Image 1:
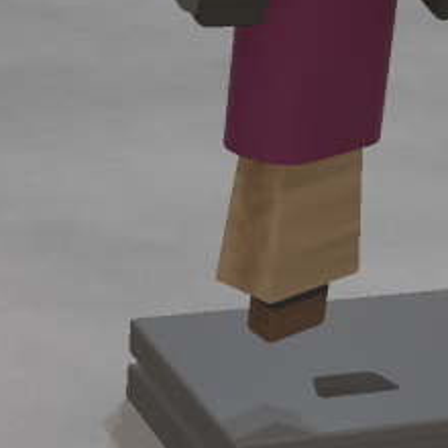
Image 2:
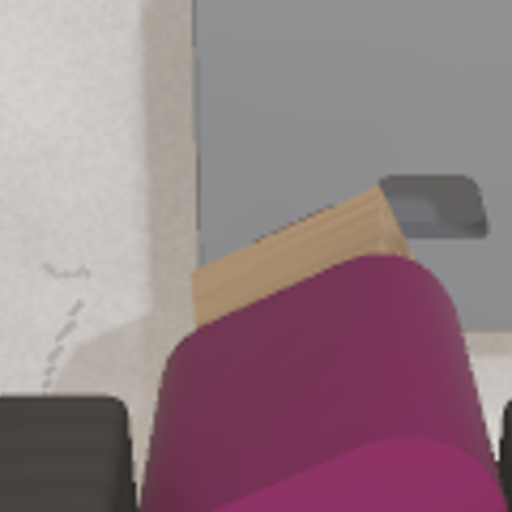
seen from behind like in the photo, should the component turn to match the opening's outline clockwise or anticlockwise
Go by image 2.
clockwise
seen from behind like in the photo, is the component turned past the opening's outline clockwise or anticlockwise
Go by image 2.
anticlockwise
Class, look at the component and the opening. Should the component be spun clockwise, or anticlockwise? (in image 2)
clockwise
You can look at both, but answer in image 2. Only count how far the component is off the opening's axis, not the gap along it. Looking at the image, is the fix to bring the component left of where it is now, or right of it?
The fix is to bring it right.
